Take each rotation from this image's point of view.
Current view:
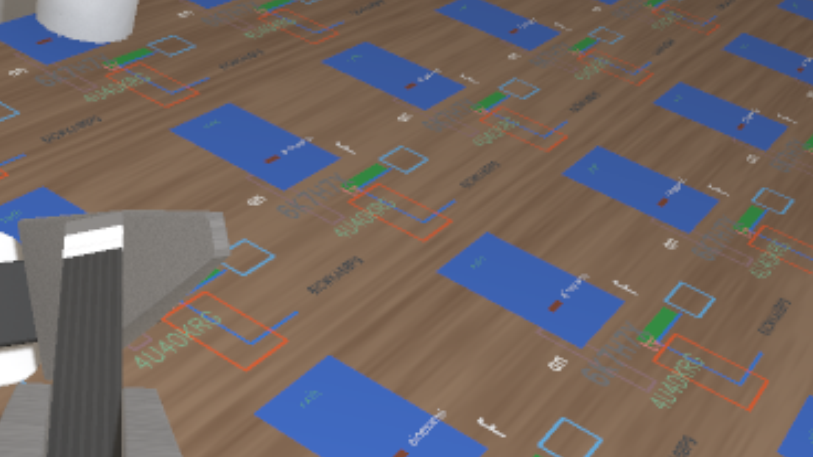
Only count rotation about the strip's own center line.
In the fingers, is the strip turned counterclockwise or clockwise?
Counterclockwise

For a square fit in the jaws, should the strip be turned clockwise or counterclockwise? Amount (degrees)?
15° clockwise
